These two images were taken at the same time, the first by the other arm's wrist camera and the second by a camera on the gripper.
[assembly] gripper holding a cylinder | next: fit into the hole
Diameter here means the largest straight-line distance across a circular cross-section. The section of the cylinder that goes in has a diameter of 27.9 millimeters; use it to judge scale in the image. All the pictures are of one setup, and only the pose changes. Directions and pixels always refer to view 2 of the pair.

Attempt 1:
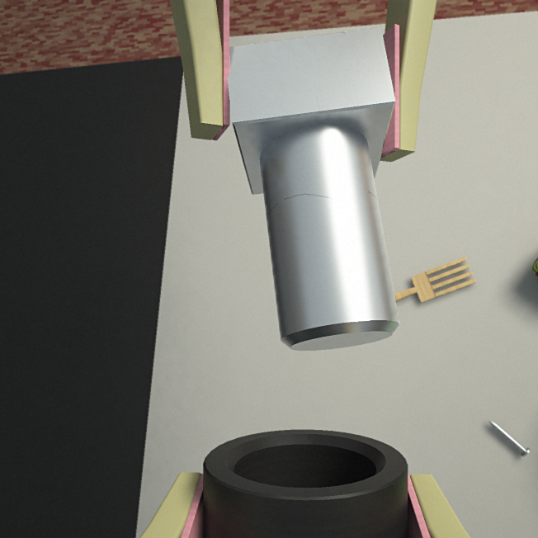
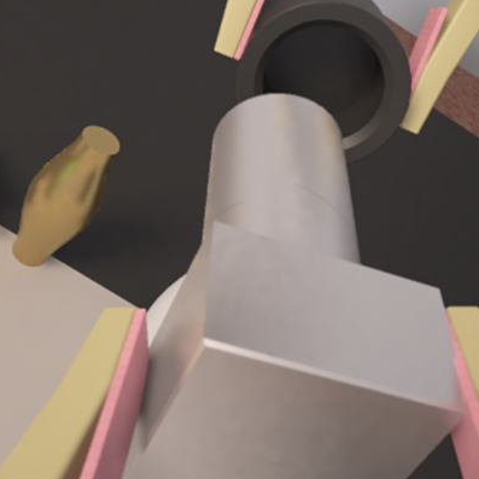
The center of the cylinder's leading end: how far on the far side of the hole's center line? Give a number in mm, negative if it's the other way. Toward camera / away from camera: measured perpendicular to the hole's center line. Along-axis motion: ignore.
4
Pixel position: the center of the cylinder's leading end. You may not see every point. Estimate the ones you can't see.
(277, 142)
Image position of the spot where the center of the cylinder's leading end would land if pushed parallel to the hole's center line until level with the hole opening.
(278, 105)

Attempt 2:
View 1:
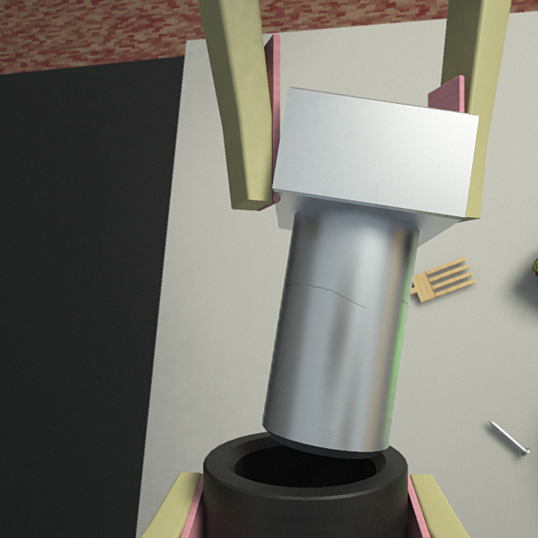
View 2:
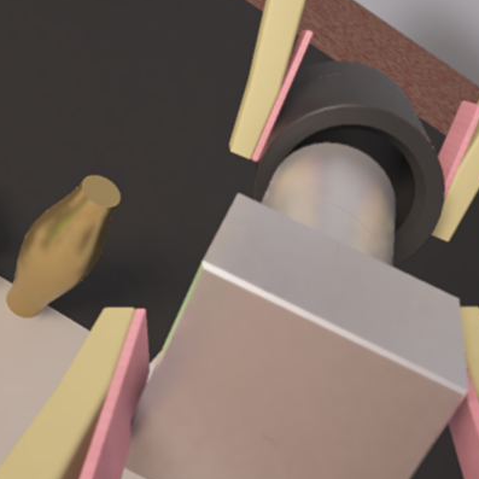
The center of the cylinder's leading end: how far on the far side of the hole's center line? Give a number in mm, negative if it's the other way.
-1
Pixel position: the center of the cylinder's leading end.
(332, 198)
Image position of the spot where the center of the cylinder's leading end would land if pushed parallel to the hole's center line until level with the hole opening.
(331, 192)
